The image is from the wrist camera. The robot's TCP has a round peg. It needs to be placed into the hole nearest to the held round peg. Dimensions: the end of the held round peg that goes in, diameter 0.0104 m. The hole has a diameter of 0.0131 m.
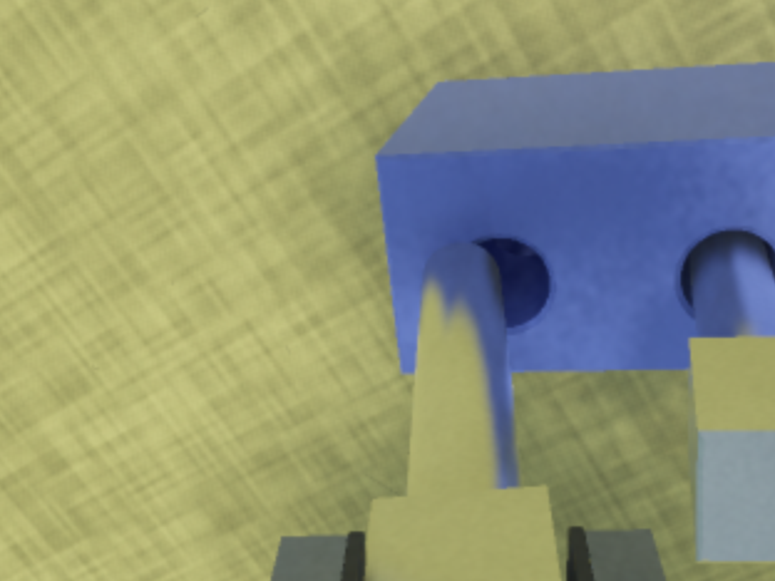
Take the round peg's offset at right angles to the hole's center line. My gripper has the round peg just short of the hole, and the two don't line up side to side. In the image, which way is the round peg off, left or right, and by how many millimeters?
Left, 5.5 mm
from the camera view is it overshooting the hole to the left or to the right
to the left
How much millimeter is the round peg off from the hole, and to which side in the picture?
5.5 mm to the left
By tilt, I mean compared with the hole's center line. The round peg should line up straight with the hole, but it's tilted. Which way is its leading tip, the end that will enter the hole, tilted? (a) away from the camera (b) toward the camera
a
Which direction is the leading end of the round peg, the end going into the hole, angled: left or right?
left
